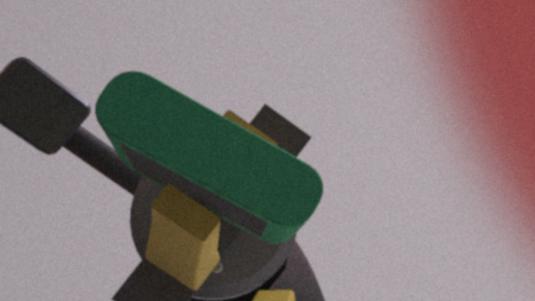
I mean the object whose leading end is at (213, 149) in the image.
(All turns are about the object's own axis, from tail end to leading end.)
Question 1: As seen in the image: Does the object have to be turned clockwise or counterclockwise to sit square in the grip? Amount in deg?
6 deg clockwise
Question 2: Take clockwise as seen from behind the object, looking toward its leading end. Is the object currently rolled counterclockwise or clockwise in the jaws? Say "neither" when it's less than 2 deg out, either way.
Clockwise
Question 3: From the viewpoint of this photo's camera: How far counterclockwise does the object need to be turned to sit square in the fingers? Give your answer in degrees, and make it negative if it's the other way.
-6
